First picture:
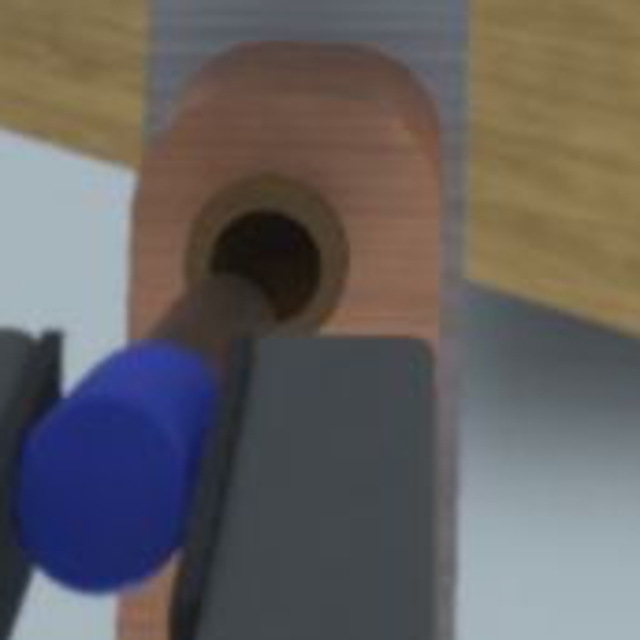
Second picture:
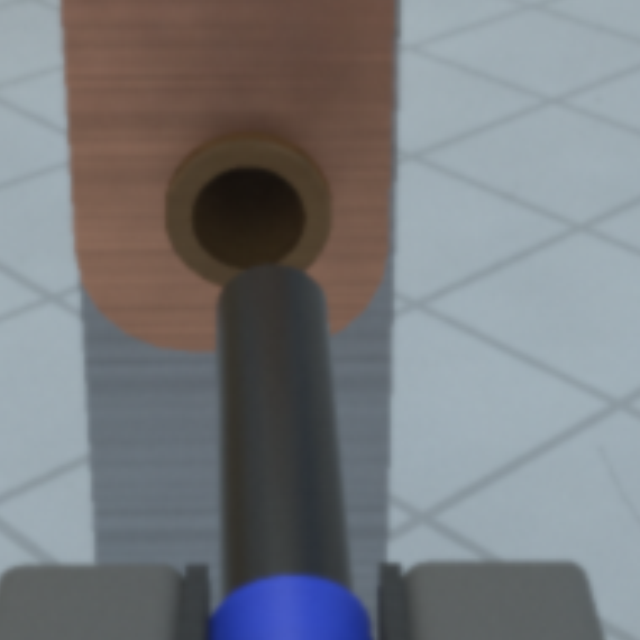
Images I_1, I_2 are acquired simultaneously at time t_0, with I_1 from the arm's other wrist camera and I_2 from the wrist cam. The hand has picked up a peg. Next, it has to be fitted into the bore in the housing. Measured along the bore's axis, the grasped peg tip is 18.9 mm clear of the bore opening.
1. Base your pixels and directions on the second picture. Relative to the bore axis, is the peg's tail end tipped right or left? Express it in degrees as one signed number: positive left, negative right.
-2
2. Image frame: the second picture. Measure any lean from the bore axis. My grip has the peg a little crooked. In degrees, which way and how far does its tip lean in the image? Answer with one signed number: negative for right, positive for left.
2°
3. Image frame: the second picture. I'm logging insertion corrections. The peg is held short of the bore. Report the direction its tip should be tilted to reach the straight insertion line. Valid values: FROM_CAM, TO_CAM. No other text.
FROM_CAM
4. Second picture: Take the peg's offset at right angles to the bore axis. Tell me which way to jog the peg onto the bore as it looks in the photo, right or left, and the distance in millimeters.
Left, 2.3 millimeters
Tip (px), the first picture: (221, 333)
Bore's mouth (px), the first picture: (265, 267)
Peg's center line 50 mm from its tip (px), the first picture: (120, 469)
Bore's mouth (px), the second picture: (248, 218)
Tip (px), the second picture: (271, 309)
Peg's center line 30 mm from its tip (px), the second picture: (284, 547)
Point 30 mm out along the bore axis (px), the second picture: (245, 371)
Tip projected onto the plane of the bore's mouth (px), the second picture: (271, 219)
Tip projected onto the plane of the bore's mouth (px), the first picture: (242, 266)
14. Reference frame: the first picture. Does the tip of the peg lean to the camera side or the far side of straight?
It leans to the far side, by 9°.
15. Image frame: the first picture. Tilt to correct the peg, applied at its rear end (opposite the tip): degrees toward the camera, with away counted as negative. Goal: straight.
-9°
